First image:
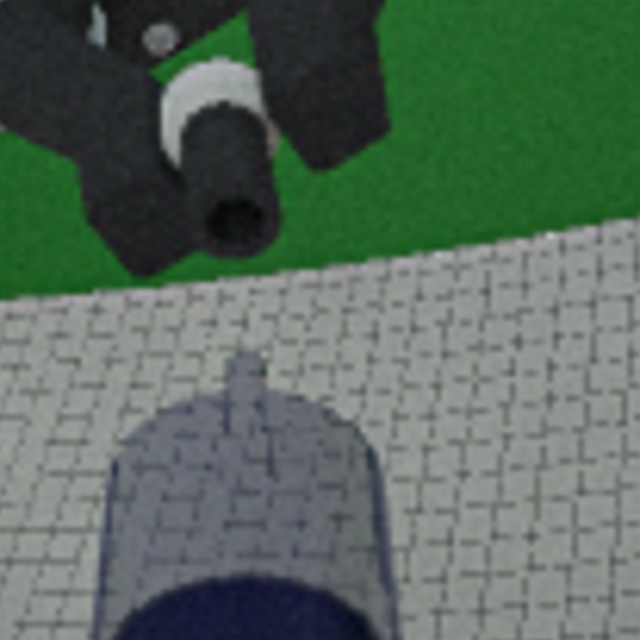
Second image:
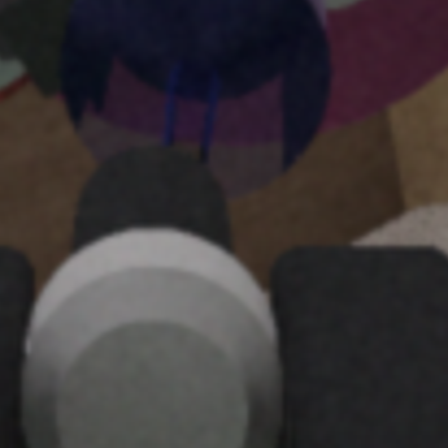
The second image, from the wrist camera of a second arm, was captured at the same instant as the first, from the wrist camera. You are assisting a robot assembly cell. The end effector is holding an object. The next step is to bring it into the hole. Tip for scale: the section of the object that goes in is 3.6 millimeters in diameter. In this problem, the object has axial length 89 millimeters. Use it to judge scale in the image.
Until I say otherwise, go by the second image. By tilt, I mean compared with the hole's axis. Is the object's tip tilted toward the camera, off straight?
No.

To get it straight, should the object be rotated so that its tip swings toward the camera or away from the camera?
Toward the camera

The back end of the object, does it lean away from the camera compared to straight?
No

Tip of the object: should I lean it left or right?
Right.

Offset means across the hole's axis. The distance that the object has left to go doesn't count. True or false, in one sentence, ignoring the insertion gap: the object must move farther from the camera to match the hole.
False, it must not move farther from the camera.

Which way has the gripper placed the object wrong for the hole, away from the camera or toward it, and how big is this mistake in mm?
Away from the camera, 2.3 mm.

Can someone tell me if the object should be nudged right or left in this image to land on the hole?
It should be nudged left.

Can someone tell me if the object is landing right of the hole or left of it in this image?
It's landing right of it.

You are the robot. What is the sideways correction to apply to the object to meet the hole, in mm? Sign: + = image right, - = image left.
-2.0 mm
